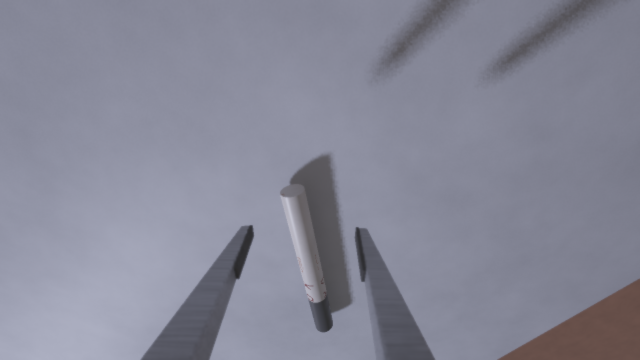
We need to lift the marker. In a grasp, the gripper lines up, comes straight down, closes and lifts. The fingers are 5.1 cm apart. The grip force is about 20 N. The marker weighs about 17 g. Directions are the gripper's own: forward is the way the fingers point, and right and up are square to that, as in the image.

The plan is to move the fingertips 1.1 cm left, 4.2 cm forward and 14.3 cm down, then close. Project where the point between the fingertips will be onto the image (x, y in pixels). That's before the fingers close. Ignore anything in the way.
[297, 323]

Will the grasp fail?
Yes
